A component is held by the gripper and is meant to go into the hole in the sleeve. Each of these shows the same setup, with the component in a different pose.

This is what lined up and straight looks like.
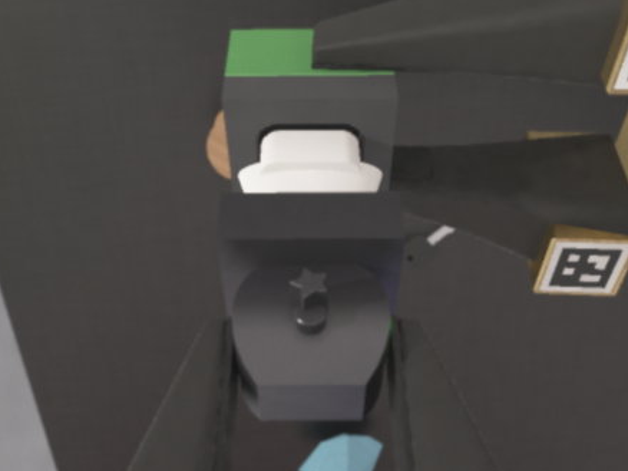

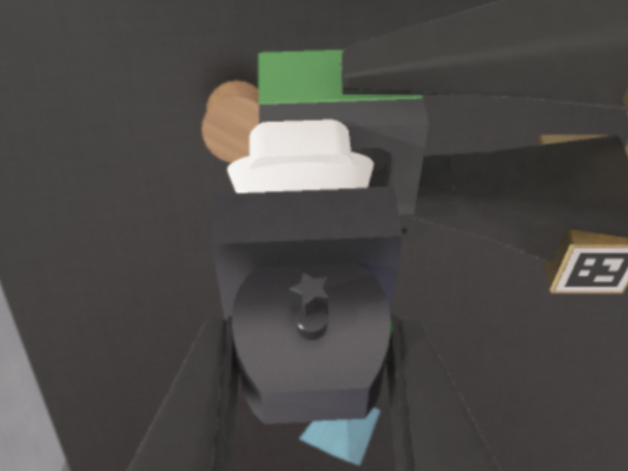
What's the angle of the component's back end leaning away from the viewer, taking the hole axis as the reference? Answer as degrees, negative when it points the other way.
0

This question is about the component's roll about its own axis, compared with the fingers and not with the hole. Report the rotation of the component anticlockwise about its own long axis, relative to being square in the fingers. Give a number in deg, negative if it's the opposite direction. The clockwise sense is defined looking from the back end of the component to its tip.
0

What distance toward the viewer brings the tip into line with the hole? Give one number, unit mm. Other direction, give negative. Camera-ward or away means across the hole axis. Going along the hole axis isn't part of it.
-9.2

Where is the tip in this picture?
(299, 143)

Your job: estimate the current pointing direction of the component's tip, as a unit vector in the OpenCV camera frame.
[-0.05, -0.78, 0.62]

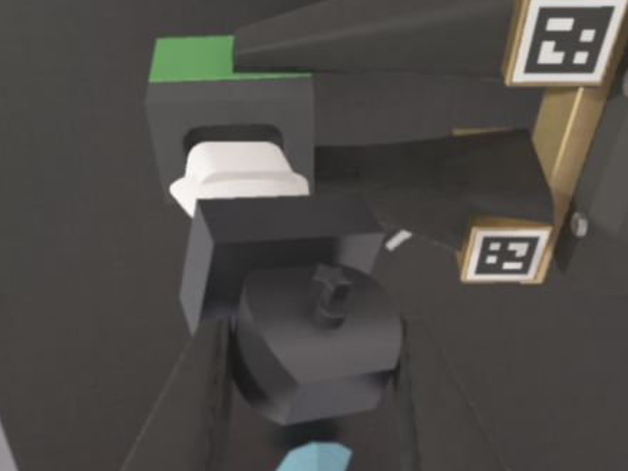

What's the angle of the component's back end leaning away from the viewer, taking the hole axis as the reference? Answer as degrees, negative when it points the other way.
-2

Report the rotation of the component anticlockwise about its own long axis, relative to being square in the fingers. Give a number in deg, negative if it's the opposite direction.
-15

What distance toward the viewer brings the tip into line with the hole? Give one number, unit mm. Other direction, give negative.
-2.3

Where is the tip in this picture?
(232, 166)

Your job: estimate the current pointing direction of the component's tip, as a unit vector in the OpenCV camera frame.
[-0.35, -0.68, 0.64]

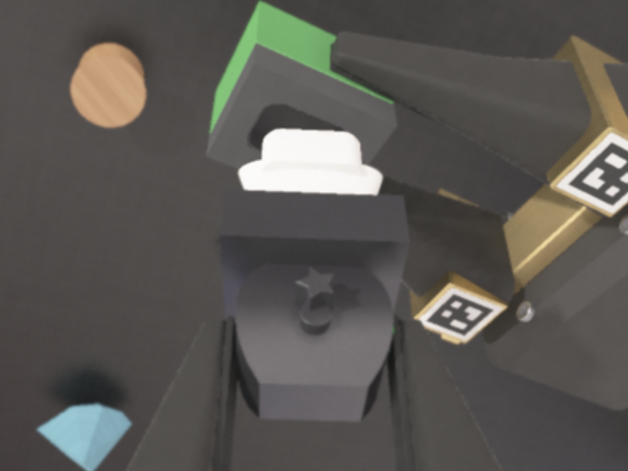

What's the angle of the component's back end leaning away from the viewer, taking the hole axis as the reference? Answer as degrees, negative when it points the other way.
0

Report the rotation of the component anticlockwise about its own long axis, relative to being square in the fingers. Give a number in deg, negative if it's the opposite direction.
-4

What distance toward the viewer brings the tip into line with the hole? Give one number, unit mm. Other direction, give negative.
-4.7

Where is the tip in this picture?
(310, 154)

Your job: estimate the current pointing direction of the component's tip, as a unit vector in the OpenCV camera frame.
[0.00, -0.74, 0.67]

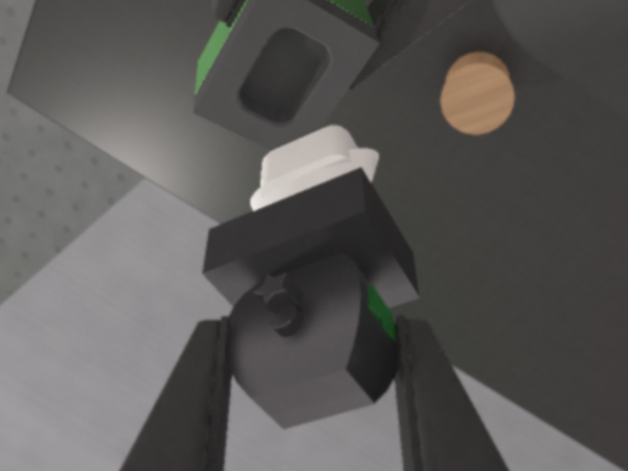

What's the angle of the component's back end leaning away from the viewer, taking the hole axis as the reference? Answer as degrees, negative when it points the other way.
4

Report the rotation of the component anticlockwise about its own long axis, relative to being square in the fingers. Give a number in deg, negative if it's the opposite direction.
28

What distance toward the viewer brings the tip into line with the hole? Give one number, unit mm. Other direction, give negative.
9.5

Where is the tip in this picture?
(312, 159)

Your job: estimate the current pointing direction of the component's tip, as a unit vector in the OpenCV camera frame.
[0.00, -0.72, 0.69]

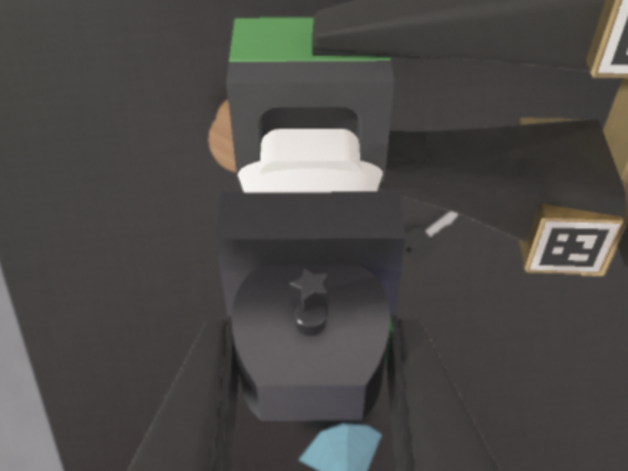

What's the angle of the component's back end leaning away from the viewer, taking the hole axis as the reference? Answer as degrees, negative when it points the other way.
0

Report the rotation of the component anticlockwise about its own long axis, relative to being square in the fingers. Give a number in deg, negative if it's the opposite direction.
0

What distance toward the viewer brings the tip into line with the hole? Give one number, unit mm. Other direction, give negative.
-2.1

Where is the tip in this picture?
(310, 152)

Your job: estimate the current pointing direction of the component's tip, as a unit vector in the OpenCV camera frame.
[0.00, -0.75, 0.66]

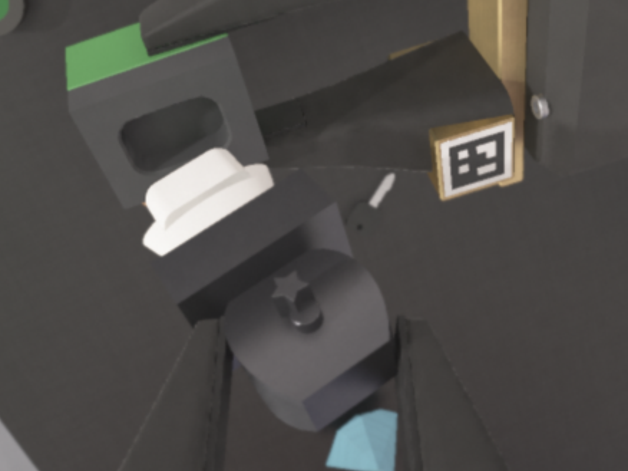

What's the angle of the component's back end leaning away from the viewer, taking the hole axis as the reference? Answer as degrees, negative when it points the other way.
-2

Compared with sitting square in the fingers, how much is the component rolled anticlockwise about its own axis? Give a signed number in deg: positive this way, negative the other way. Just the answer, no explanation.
16

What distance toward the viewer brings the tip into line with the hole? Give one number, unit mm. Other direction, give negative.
5.2

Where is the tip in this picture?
(193, 187)

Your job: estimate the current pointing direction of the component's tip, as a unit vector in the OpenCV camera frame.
[-0.52, -0.58, 0.63]

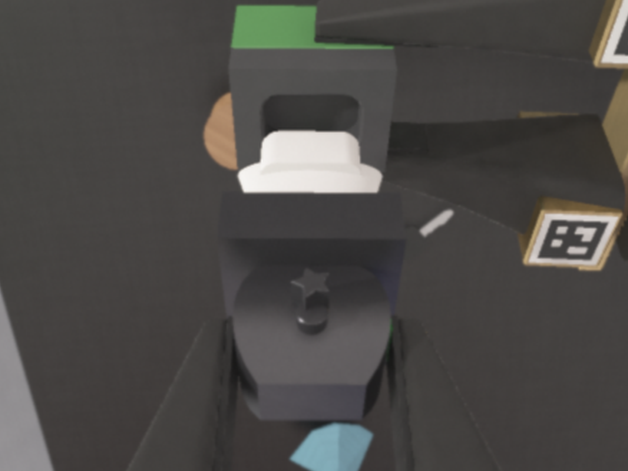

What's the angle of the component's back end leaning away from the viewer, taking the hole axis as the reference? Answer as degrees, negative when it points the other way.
0

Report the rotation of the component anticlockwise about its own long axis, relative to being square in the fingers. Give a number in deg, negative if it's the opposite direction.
-1

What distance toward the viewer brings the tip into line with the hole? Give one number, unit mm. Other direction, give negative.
0.4

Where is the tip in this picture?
(310, 155)

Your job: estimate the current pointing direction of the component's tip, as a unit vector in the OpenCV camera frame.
[0.00, -0.74, 0.67]
